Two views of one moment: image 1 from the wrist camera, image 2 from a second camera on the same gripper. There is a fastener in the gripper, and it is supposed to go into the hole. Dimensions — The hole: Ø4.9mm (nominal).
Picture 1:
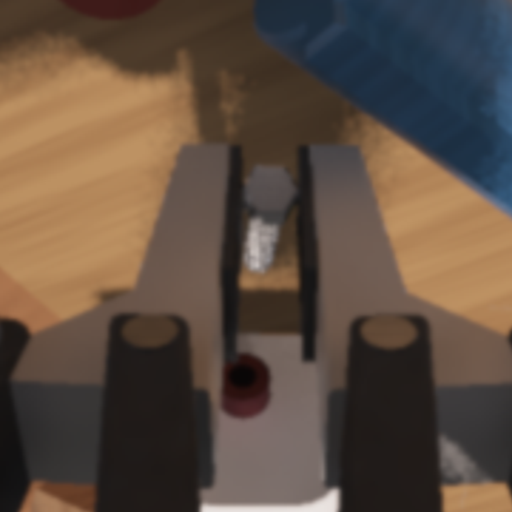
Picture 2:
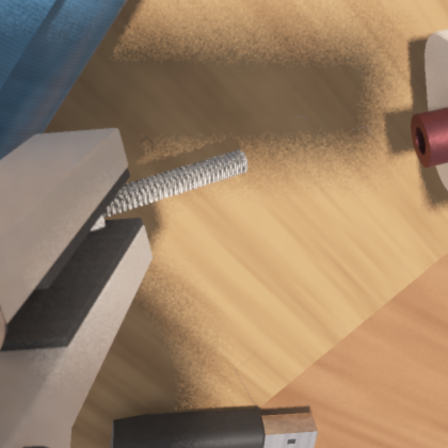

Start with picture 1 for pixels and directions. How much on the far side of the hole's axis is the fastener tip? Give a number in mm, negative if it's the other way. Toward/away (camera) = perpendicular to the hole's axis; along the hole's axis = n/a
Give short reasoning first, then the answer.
Picture 1: tip at [258, 259], hole at [242, 376]
Picture 2: tip at [242, 160], hole at [420, 141]
Let g be the gap along the axis, d the offset away from picture 1's camera, and s the offset to the right in picture 1
s ≈ 2.9 mm
In picture 1 it looks 16.6 mm out along the axis: 0.51 g + 0.86 d - 0.01 s = 16.6
In picture 2 it looks 28.6 mm out along the axis: 0.95 g + 0.27 d - 0.12 s = 28.6
Solving: g = 30.0 mm, d = 1.5 mm
=> 1.5
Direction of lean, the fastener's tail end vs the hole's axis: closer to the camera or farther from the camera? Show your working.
Tip at [258, 259]
20 mm back along its center line: [266, 210]
If it were straight, that would be at [257, 164]
The difference has a component of 39.7 px closer to the camera
At about 5.87 px/mm, that's 39.7 / 5.87 = 6.8 mm
Its tail end leans asin(6.8 / 20) = 20° that way, so its tip points farther from the camera
=> closer
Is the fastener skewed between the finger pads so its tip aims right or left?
left
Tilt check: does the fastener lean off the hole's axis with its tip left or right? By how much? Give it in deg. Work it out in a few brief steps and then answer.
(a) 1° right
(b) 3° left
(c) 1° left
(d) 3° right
Tip at [258, 259]
20 mm back along its center line: [266, 210]
If it were straight, that would be at [257, 164]
The difference has a component of 8.1 px right
At about 7.91 px/mm, that's 8.1 / 7.91 = 1.0 mm
Its tail end leans asin(1.0 / 20) = 3° that way, so its tip points left
=> b
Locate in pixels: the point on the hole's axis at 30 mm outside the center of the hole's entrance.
[238, 268]
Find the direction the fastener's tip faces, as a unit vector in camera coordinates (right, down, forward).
[-0.08, 0.50, 0.86]
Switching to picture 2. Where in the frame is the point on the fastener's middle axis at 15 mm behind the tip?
[151, 189]
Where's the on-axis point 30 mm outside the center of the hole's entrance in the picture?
[246, 180]
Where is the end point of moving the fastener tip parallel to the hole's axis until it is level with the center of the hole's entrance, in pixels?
[415, 122]
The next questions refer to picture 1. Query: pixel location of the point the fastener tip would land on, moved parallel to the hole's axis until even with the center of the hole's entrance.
[259, 368]
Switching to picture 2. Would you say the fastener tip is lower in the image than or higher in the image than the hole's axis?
higher
